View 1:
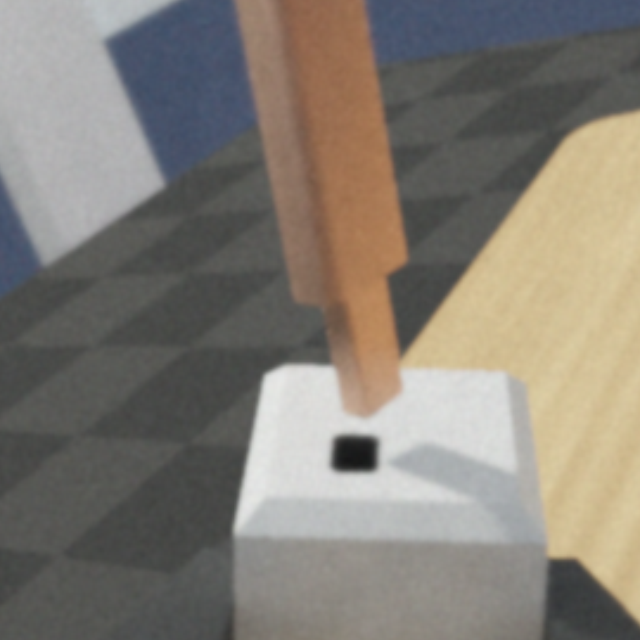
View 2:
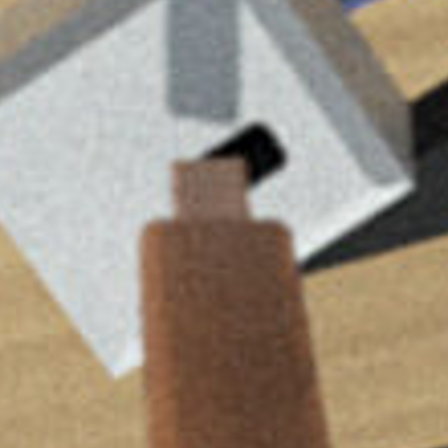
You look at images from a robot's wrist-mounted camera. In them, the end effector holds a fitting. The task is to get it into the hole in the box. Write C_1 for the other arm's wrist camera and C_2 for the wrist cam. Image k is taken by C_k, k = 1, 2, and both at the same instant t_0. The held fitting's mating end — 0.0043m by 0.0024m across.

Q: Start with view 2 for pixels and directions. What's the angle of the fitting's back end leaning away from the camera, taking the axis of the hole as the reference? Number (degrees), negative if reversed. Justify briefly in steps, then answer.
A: Tip at [206, 176]
20 mm back along its center line: [227, 356]
If it were straight, that would be at [184, 300]
The difference has a component of 51.3 px farther from the camera
At about 19.37 px/mm, that's 51.3 / 19.37 = 2.6 mm
Its back end leans asin(2.6 / 20) = 7° that way, so its tip points closer to the camera
Answer: 7

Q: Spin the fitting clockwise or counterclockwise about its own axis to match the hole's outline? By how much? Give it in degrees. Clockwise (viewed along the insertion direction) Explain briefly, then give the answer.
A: Across its tip, its midline runs from [168, 176] to [244, 176]
Matched to the hole, that would run from [175, 196] to [238, 155]
So it's rolled about 37° clockwise
Answer: 37° counterclockwise

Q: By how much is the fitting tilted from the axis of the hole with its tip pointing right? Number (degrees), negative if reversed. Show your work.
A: Tip at [206, 176]
20 mm back along its center line: [227, 356]
If it were straight, that would be at [184, 300]
The difference has a component of 51.2 px right
At about 20.39 px/mm, that's 51.2 / 20.39 = 2.5 mm
Its back end leans asin(2.5 / 20) = 7° that way, so its tip points left
Answer: -7
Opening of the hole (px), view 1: [355, 453]
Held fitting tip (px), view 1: [373, 402]
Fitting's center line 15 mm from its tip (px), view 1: [336, 193]
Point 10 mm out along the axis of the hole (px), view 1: [358, 315]
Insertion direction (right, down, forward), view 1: [-0.03, 0.95, 0.31]
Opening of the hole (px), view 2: [240, 163]
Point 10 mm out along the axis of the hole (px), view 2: [232, 219]
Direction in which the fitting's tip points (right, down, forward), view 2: [-0.12, -0.33, 0.94]
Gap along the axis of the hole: 3.1 mm
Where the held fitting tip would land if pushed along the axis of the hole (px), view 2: [209, 160]
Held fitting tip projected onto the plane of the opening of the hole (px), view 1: [372, 443]
